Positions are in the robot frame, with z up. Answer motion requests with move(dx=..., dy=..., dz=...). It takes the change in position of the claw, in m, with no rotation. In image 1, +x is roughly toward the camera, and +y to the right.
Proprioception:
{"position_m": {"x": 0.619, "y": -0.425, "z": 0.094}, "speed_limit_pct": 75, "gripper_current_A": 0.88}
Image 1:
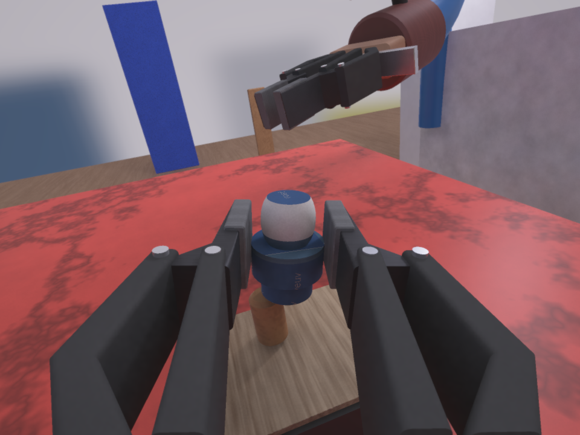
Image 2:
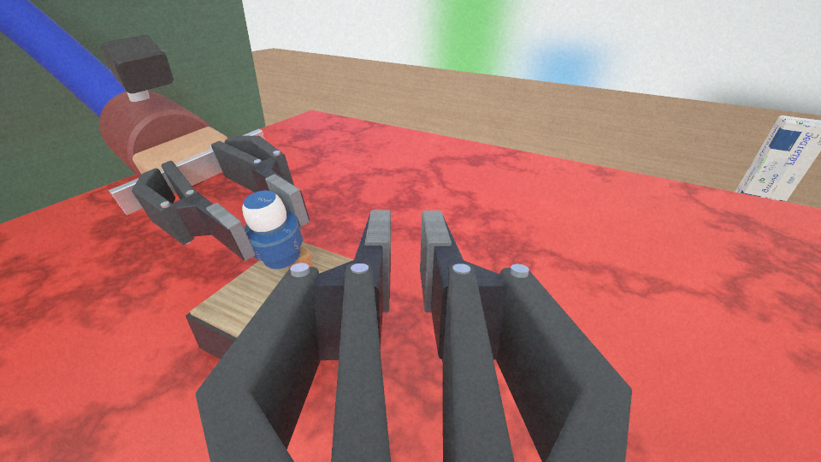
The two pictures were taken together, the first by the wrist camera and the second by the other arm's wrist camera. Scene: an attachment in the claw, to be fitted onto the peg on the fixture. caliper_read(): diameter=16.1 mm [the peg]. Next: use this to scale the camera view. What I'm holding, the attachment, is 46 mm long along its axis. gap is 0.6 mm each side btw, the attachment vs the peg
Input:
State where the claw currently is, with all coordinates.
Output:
{"x": 0.619, "y": -0.425, "z": 0.094}

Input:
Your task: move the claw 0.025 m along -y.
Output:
move(dx=0.000, dy=-0.025, dz=0.000)
